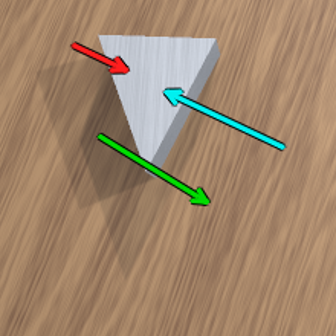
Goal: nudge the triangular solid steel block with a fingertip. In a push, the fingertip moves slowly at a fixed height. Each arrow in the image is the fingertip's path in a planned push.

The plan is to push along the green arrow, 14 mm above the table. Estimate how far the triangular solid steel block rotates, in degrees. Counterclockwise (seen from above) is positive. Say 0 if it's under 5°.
25
